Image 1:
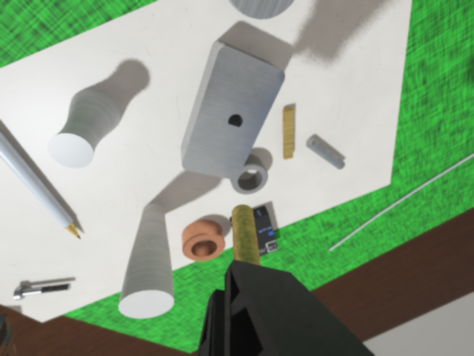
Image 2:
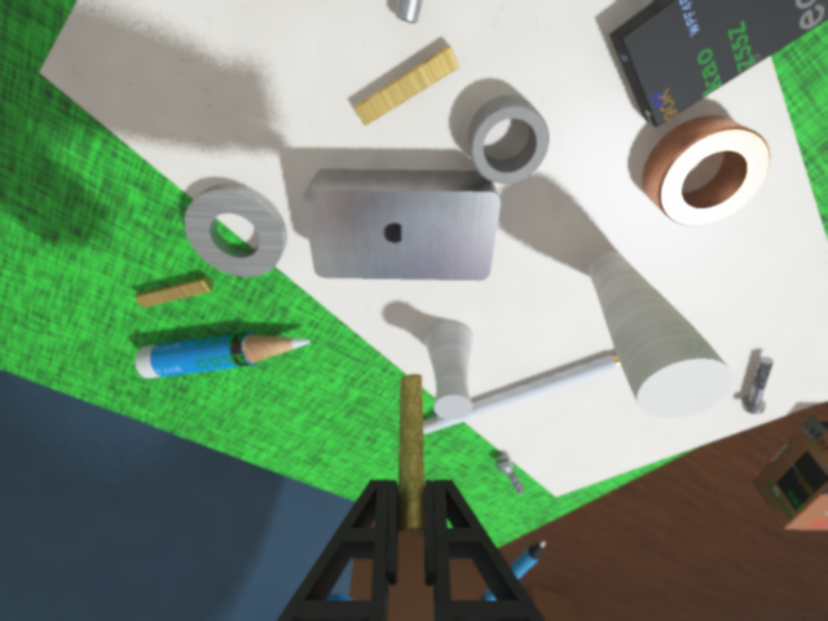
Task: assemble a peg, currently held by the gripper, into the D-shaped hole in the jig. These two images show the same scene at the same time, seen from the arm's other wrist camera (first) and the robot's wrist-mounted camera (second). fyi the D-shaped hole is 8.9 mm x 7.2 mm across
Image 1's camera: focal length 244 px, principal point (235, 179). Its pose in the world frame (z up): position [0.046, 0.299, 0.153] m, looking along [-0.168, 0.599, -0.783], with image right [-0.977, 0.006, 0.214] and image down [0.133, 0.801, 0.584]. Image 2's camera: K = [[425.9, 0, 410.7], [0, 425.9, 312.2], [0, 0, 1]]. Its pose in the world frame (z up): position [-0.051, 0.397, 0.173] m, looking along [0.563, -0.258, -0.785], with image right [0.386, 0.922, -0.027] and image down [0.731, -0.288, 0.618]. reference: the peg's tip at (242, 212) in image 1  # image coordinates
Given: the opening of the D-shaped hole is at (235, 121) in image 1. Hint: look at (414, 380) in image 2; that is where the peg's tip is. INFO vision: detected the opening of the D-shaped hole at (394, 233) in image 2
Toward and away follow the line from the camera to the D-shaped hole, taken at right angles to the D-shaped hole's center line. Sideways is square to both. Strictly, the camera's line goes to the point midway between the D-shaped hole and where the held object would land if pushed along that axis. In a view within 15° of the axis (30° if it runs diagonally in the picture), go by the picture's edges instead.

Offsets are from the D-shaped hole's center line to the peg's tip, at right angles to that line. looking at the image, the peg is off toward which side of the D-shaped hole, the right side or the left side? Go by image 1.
the left side

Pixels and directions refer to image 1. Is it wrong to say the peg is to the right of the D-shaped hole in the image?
Yes

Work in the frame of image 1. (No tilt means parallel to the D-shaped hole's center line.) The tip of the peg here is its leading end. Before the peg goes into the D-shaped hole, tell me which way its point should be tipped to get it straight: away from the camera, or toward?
Toward

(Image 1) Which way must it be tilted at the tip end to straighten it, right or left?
left

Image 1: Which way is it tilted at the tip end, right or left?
right
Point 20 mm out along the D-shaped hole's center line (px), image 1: (243, 136)
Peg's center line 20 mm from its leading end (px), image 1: (246, 257)
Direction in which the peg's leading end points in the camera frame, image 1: [-0.04, -0.56, 0.83]
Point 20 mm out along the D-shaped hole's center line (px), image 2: (391, 259)
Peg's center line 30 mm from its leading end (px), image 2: (414, 490)
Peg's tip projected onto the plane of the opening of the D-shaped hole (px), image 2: (417, 255)
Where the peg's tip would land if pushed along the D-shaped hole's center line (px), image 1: (214, 131)

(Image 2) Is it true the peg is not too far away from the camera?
No

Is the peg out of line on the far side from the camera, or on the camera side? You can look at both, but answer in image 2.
On the far side from the camera, 9 mm.

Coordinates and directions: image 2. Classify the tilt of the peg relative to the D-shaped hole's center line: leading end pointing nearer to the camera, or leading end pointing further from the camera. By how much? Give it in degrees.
Nearer, 10°

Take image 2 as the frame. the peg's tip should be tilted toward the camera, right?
no
